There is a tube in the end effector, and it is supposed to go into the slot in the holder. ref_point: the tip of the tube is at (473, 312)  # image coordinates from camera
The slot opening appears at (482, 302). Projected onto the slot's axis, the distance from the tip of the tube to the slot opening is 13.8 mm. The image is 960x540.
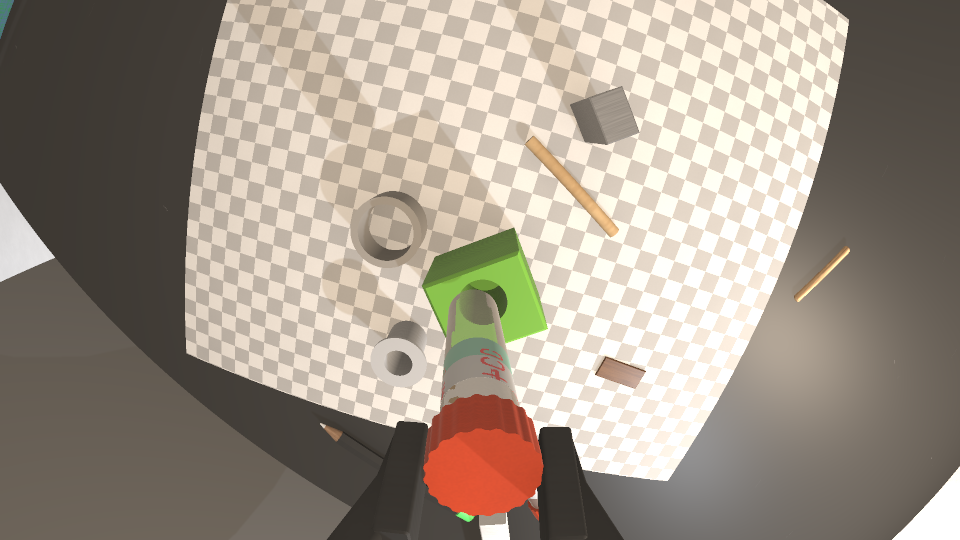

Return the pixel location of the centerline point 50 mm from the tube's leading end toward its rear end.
(476, 363)

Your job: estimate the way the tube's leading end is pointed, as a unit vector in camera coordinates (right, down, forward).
[-0.03, -0.25, 0.97]

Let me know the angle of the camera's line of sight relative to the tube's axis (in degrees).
20 degrees

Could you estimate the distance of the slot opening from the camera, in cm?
20.8 cm

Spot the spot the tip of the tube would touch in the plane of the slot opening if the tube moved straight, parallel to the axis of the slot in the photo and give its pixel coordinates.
(474, 300)

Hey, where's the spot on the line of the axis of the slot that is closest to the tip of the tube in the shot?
(482, 314)

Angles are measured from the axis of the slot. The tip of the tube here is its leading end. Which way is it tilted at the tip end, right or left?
left

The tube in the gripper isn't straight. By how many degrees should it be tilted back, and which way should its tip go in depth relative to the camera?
3°, tip toward the camera

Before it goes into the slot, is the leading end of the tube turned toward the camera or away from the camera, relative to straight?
away
